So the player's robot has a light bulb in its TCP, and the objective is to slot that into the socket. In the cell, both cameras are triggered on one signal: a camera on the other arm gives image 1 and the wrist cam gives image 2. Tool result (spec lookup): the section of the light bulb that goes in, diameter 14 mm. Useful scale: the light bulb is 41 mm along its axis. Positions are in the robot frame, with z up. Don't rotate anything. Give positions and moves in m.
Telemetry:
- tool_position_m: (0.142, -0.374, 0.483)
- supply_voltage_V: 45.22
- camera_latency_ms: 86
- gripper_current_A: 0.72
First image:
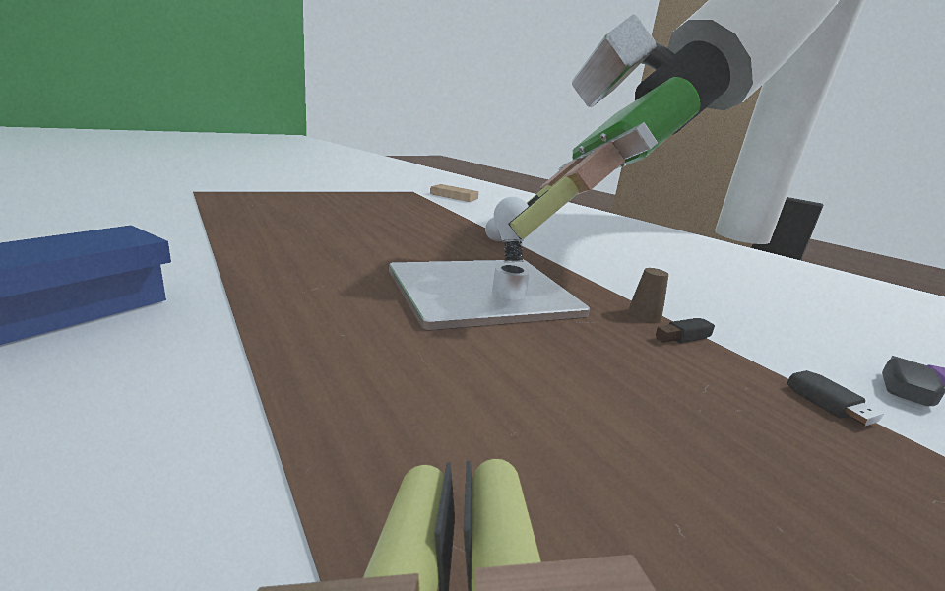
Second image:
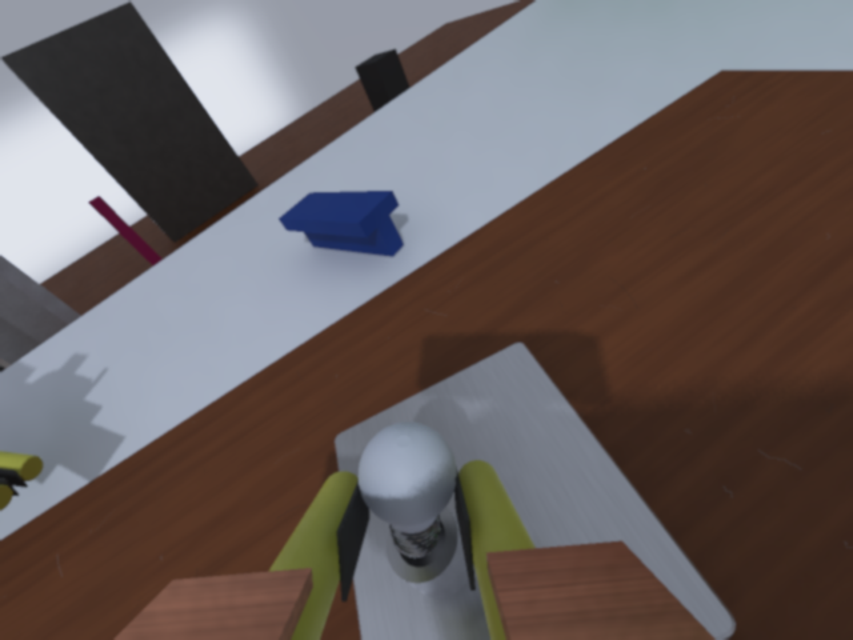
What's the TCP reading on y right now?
-0.374 m
